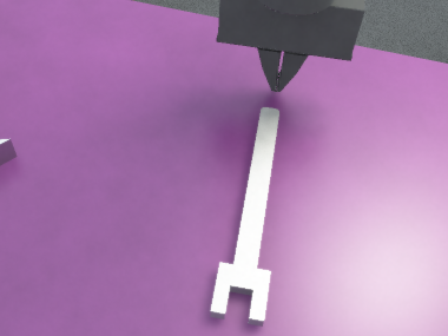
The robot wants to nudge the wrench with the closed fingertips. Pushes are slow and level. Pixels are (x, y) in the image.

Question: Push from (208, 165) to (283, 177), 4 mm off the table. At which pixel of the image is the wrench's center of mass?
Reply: (254, 211)

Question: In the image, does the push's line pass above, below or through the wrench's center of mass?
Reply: Above it

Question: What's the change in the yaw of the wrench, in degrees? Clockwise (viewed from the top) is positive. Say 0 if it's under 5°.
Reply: 19
